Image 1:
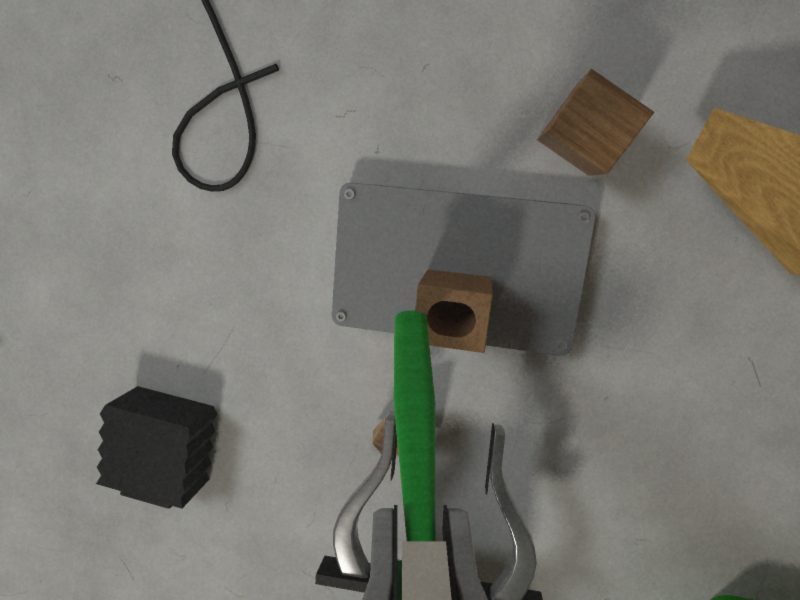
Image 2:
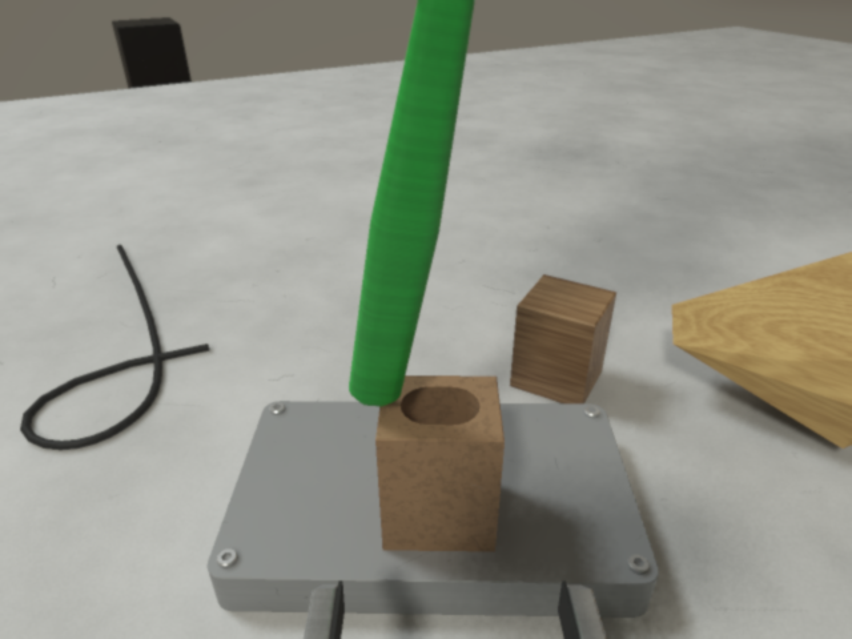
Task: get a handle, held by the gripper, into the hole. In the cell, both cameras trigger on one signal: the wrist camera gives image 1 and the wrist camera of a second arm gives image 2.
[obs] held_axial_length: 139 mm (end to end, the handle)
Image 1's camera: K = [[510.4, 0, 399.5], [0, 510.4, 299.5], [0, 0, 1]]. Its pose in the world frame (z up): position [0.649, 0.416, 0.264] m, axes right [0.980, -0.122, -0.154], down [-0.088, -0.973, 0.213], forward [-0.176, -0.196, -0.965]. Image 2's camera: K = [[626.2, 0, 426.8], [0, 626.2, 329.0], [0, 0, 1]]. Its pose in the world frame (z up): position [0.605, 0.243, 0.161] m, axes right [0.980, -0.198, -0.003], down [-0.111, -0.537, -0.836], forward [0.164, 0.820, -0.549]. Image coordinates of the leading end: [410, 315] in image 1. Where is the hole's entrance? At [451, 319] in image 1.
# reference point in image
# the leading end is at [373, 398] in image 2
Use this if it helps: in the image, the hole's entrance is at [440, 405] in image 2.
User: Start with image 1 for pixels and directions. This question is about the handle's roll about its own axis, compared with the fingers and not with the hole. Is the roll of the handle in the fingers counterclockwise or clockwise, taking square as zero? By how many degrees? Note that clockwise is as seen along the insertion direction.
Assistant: 0°

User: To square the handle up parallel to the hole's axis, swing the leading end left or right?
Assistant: right

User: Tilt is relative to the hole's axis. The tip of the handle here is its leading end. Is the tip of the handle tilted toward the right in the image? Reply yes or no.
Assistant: no

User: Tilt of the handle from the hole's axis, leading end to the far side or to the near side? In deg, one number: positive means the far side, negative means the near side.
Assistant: -11

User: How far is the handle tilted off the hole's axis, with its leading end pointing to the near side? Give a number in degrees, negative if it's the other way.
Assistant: 11
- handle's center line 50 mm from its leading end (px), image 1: [413, 389]
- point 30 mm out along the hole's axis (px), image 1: [446, 340]
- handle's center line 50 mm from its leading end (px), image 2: [400, 250]
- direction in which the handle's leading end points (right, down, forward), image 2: [-0.17, 0.66, 0.73]
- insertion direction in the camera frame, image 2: [0.00, 0.84, 0.55]
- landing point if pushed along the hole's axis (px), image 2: [373, 404]
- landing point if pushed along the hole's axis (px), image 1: [411, 314]

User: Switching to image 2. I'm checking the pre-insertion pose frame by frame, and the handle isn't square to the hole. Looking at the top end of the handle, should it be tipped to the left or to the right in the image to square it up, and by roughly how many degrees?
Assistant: To the left, about 9°
